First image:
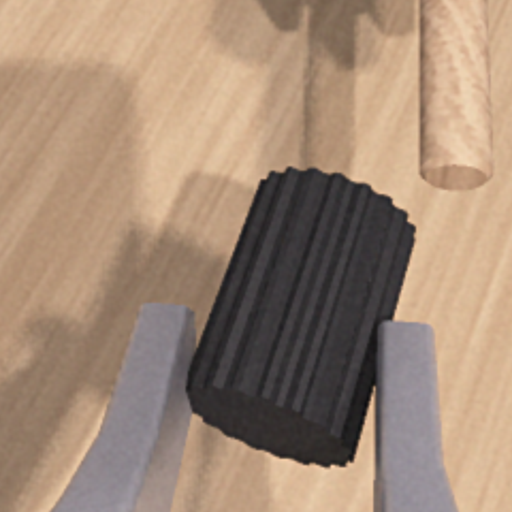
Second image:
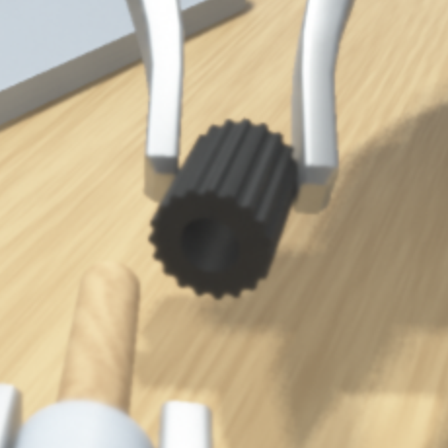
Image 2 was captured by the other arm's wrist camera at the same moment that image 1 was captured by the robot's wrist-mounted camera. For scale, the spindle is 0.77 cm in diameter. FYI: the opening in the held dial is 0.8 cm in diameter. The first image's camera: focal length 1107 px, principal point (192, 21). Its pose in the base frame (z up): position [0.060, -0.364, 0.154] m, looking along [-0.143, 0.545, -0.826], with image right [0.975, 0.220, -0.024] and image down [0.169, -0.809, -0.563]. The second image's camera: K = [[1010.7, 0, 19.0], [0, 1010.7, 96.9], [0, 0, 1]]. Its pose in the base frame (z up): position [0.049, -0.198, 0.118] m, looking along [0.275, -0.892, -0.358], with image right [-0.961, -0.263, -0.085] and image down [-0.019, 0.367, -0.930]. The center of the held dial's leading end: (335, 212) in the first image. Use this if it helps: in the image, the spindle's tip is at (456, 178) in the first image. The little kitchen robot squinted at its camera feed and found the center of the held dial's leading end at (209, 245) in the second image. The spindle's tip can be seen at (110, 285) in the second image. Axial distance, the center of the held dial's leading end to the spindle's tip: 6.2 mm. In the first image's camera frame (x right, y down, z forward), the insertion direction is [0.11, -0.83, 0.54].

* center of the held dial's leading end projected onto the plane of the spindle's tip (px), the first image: (338, 157)

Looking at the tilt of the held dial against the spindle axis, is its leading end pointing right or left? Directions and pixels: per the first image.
right

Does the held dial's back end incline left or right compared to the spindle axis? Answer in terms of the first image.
left
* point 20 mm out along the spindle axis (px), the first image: (459, 369)

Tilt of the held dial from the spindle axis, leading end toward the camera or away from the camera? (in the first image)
away

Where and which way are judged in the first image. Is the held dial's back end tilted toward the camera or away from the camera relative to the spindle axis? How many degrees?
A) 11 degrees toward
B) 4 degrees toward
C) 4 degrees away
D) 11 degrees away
B
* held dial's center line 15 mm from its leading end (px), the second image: (233, 192)
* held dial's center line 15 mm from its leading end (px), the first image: (290, 349)

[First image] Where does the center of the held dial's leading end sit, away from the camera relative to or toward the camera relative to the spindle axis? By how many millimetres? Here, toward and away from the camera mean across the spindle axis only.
toward, 3.9 mm

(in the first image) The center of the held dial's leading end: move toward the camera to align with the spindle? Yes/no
no
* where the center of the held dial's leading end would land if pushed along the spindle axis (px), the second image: (210, 269)

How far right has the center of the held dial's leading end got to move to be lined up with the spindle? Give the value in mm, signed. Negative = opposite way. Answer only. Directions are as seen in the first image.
12.1

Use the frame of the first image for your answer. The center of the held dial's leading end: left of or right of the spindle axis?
left
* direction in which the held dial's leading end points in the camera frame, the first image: [0.35, -0.76, 0.54]

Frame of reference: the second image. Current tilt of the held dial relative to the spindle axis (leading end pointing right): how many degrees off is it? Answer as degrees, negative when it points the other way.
-14
